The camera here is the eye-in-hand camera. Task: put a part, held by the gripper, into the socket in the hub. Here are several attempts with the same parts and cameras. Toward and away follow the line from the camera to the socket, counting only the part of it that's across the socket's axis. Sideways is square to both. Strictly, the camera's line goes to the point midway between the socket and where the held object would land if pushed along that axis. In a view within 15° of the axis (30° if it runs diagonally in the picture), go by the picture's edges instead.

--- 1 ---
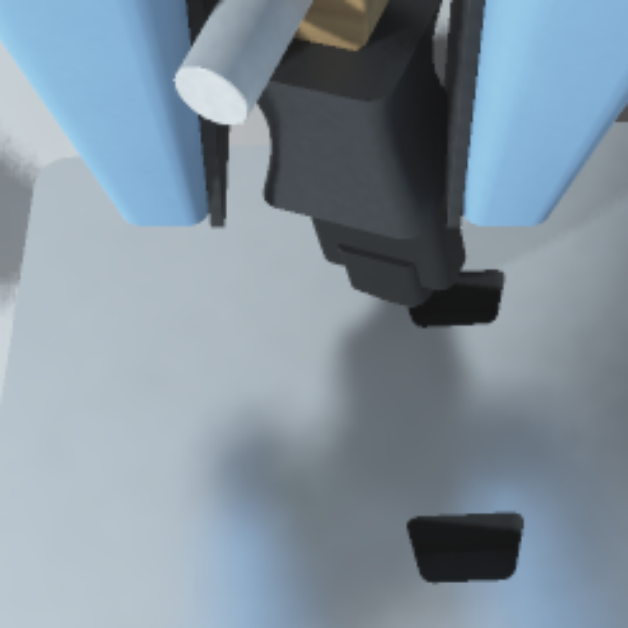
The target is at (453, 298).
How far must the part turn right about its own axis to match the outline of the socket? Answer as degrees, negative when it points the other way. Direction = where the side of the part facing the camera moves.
25.0
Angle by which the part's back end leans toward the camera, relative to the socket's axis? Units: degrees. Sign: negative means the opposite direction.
6.4
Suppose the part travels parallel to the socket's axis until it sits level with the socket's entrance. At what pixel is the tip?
(404, 301)

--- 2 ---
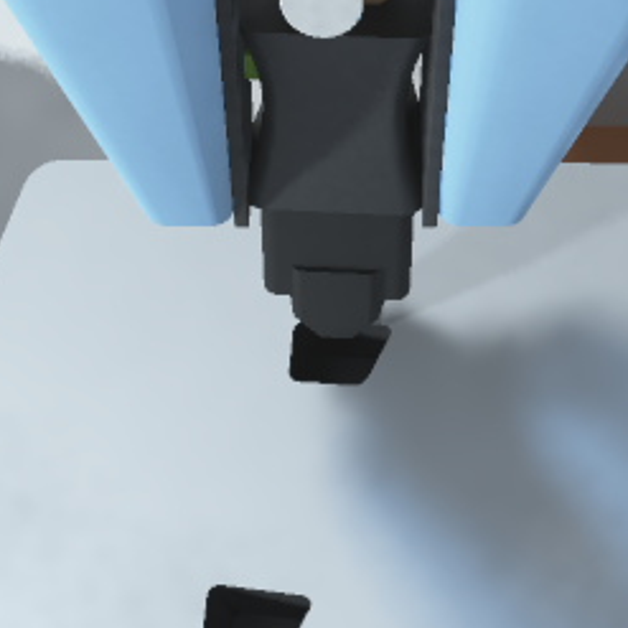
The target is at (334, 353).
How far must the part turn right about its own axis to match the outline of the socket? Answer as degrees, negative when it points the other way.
-13.5
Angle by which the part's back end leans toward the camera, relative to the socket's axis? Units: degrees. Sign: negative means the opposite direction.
-1.6
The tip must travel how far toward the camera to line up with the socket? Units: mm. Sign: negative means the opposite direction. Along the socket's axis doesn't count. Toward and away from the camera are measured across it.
1.4
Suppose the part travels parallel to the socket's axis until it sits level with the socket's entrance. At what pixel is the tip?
(341, 333)

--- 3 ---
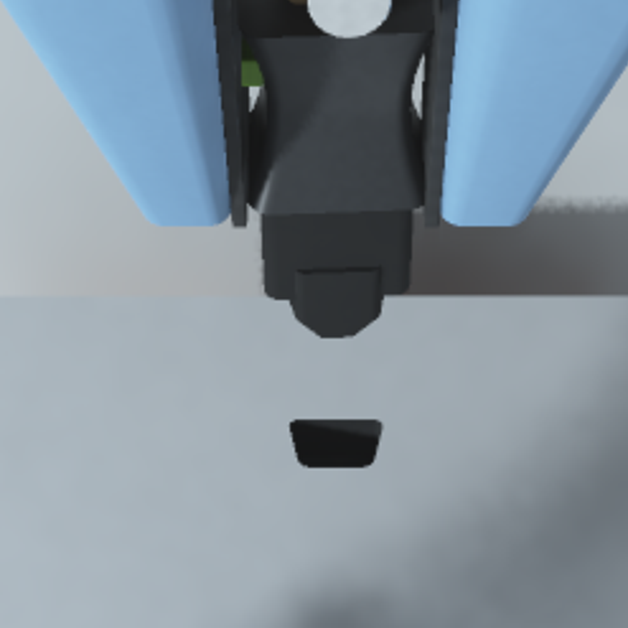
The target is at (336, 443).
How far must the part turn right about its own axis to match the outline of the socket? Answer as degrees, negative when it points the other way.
-3.2
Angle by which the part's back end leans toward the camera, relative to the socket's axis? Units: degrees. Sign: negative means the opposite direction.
0.0
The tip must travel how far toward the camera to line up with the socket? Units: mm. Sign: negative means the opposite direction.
-3.8
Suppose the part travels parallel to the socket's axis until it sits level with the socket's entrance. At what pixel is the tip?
(336, 476)

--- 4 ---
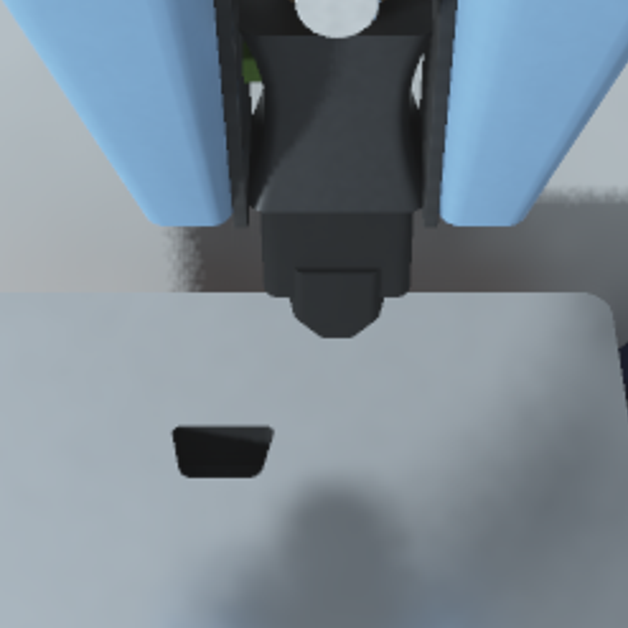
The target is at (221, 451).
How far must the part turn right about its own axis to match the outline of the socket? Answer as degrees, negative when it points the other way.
0.0
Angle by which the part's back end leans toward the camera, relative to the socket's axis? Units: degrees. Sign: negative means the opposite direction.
0.0
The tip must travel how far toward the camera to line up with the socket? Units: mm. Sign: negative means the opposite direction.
3.5
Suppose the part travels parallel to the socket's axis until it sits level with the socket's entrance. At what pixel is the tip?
(336, 414)

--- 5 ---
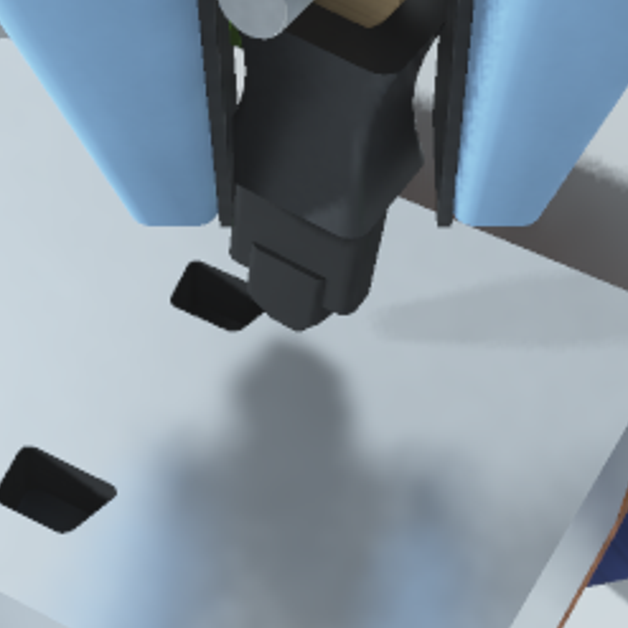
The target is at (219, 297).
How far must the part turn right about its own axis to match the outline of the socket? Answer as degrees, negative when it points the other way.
0.4
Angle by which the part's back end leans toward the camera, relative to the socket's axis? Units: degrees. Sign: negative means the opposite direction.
2.5
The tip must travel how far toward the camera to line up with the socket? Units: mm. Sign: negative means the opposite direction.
-3.7
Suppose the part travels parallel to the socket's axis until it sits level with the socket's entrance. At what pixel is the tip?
(290, 333)

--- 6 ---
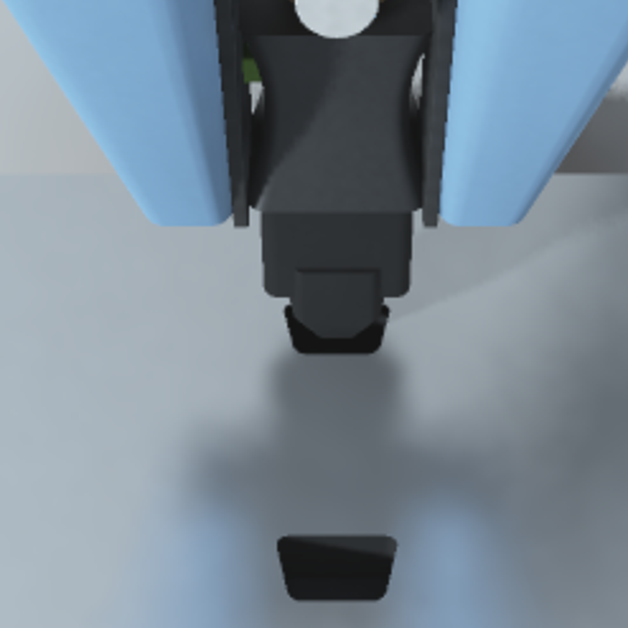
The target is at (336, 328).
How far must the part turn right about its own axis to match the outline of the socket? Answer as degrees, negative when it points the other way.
0.0
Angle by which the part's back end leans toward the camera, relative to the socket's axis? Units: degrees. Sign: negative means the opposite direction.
0.0
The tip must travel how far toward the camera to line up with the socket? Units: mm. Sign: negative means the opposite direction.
0.0
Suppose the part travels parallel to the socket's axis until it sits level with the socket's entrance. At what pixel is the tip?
(336, 328)

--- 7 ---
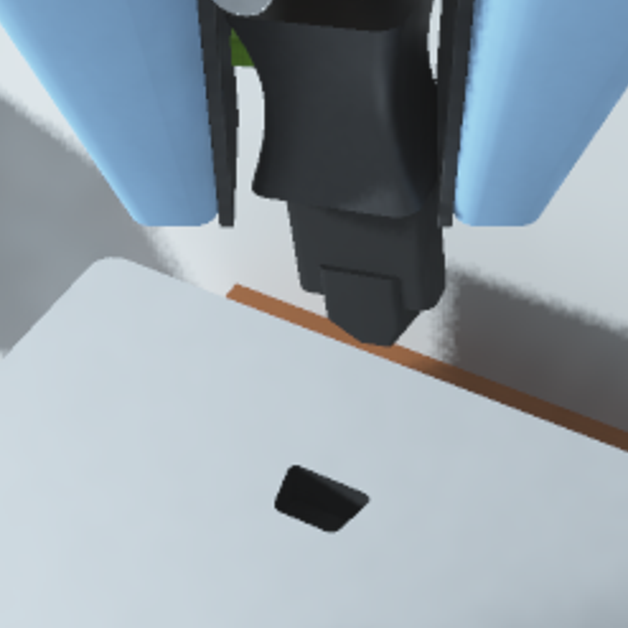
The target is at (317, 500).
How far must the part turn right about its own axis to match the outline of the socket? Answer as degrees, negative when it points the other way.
-7.0
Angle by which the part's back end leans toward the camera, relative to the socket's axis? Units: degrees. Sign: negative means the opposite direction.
-3.6
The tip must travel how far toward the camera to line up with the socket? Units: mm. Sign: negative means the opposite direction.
-2.7
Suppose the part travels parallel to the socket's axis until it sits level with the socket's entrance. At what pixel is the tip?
(373, 524)

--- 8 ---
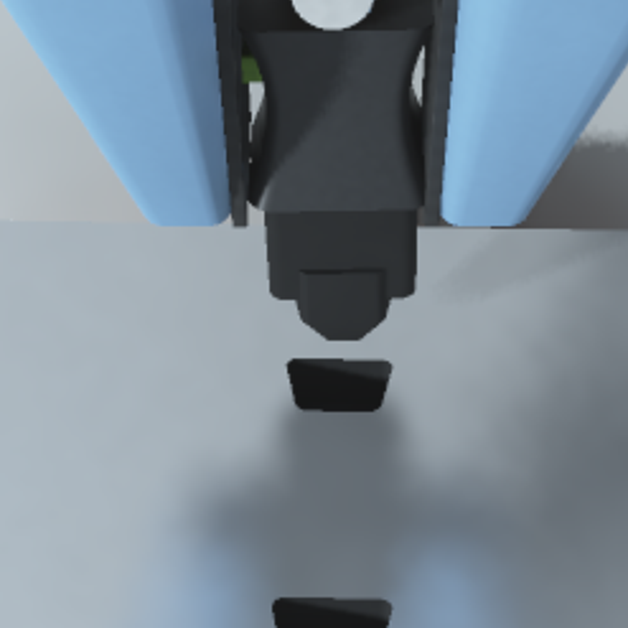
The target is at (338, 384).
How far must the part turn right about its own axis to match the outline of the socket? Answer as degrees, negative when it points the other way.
-1.4
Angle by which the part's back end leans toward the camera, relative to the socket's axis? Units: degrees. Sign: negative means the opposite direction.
-1.2
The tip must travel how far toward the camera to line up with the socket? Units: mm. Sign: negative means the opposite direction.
2.8
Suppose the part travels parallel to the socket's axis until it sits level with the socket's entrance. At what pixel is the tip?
(343, 358)
